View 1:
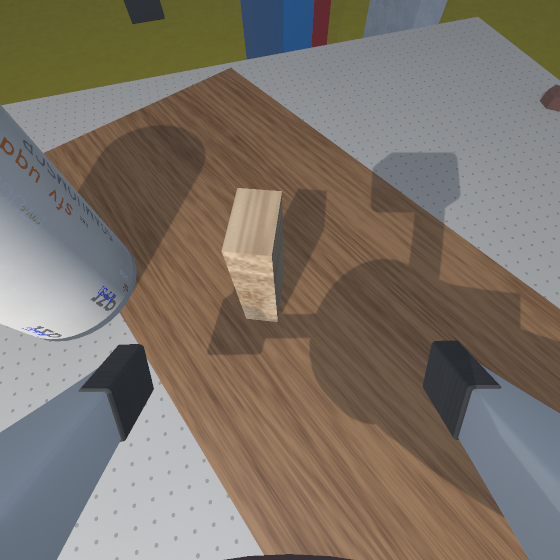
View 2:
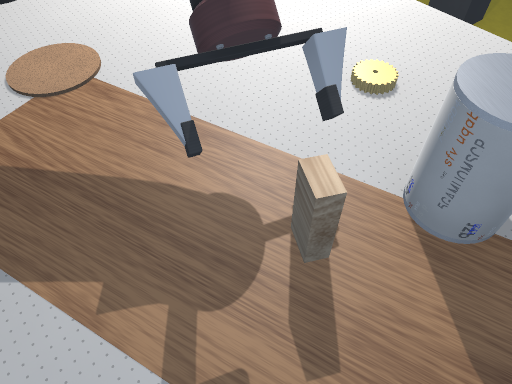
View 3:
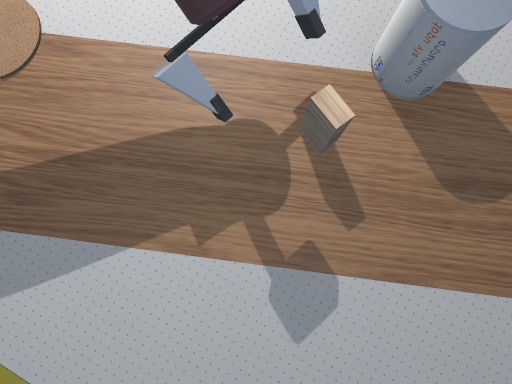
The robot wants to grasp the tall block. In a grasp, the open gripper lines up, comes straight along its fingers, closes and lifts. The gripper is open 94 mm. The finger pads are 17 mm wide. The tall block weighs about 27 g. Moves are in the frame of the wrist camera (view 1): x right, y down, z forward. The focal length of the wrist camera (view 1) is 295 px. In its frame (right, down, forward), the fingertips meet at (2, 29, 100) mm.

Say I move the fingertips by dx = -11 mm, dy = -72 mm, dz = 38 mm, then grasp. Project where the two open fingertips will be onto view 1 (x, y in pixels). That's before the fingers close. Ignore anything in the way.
(161, 191) and (362, 187)

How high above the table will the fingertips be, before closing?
63 mm

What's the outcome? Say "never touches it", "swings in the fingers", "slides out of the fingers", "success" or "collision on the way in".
success

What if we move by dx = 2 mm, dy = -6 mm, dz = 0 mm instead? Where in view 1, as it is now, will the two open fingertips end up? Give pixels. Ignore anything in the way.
(154, 350) and (431, 347)
